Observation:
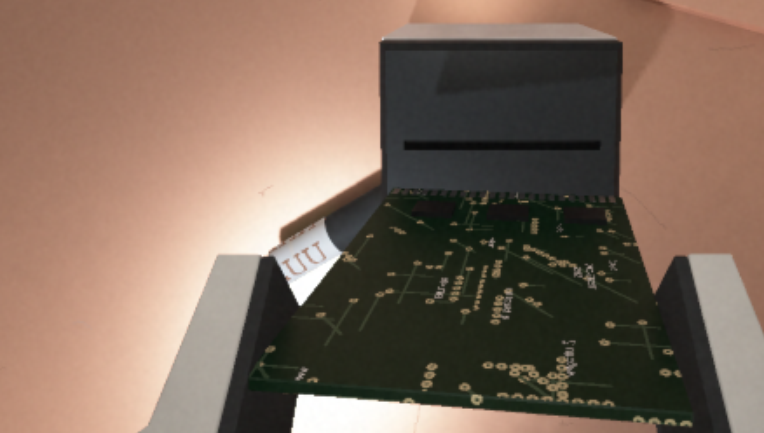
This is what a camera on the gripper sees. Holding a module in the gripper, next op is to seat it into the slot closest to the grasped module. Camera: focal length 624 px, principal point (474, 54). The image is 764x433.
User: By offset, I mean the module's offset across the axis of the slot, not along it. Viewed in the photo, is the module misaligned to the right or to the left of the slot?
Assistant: Left
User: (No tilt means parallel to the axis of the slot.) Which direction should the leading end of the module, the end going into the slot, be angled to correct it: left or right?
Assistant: left
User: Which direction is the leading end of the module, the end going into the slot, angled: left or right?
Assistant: right
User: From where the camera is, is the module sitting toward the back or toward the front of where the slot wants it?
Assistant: back
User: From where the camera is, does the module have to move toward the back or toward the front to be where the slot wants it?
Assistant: front
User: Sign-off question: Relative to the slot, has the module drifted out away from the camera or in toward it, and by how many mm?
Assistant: Out away from the camera, 5 mm
